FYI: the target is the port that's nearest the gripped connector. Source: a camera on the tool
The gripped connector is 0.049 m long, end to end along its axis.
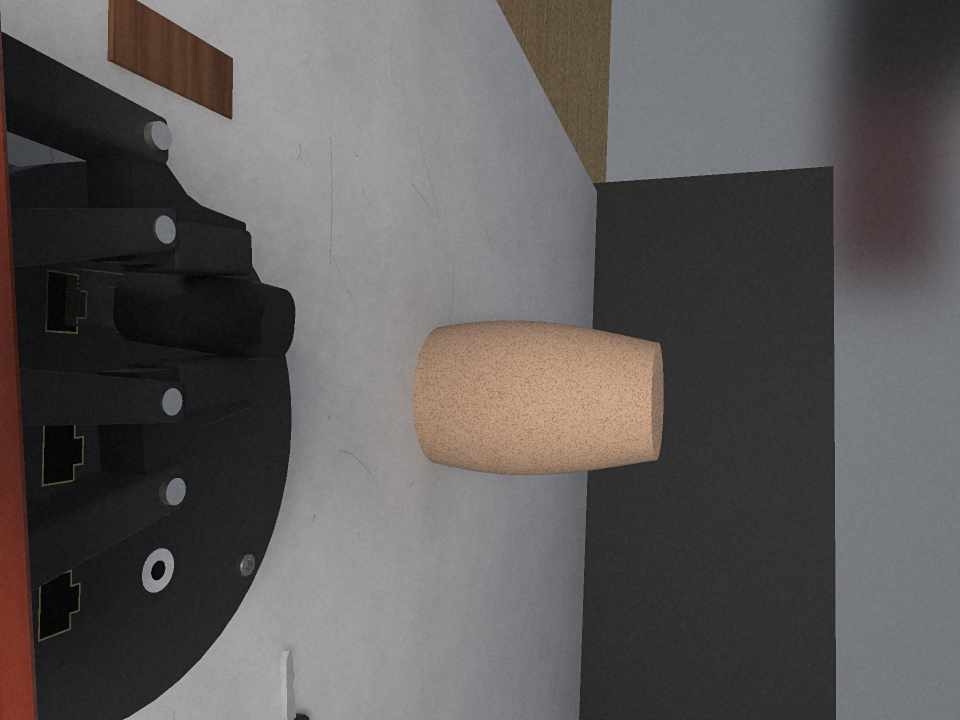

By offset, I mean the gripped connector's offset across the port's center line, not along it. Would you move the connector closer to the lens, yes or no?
Yes

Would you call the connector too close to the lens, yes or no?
No

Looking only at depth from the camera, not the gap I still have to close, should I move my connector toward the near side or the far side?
Toward the near side.

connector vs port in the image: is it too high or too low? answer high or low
high

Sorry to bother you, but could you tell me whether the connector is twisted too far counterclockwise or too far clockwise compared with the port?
Counterclockwise

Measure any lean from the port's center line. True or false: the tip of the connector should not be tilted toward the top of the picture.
True
